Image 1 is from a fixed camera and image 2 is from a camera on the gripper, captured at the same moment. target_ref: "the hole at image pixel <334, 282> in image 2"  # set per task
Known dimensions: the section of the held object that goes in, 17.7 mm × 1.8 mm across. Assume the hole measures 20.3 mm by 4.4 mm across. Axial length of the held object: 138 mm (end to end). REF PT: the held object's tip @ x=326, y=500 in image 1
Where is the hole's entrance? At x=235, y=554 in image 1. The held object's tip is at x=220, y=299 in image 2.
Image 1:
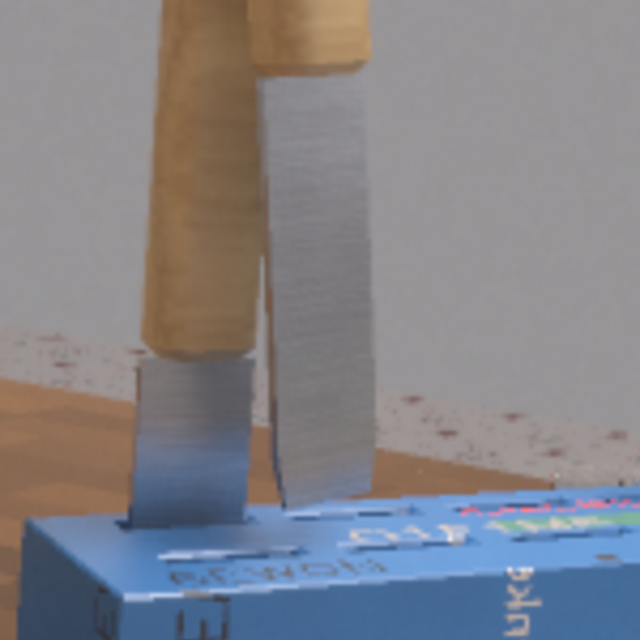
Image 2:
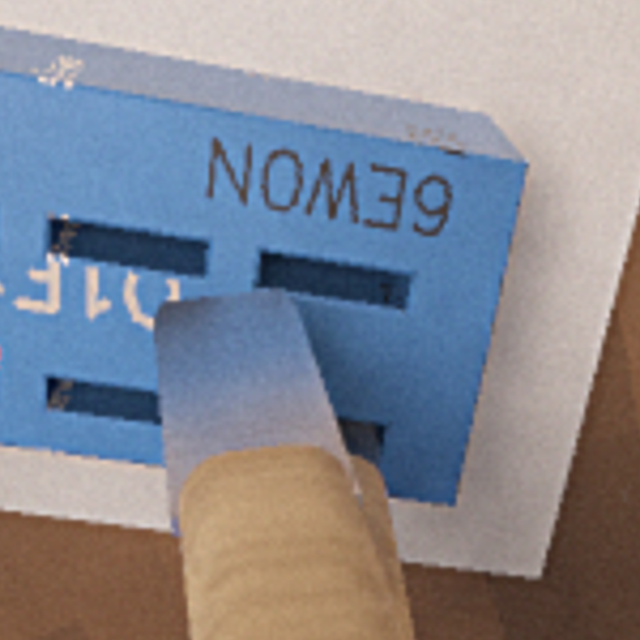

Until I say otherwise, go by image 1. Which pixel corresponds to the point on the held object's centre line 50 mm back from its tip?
x=314, y=160

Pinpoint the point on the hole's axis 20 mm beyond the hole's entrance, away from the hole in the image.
x=244, y=415

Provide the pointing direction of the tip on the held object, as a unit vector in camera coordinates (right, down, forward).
[0.03, 1.00, 0.05]

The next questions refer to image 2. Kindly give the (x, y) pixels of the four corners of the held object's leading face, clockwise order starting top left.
x=161, y=302, x=278, y=288, x=279, y=295, x=163, y=309

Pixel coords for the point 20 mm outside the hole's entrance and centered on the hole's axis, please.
x=342, y=326

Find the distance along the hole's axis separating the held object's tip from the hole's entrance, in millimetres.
6.4 mm

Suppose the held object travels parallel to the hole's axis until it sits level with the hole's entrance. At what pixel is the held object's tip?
x=221, y=285

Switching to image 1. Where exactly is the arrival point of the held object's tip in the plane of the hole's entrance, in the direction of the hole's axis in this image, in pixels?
x=324, y=544

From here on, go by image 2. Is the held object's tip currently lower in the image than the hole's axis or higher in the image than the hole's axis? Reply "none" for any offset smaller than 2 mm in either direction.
none

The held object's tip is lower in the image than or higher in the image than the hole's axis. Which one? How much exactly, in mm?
lower, 0.2 mm

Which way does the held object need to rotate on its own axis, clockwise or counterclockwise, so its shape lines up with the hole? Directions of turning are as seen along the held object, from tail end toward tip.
clockwise

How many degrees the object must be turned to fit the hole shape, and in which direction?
13° clockwise

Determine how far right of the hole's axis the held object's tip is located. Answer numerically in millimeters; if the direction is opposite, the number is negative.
-14.9

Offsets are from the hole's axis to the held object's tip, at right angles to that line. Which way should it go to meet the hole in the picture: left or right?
Right

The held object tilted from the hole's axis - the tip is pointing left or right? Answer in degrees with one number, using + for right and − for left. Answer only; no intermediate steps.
-5

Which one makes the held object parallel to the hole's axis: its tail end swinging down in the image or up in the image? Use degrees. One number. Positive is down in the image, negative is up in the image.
-3
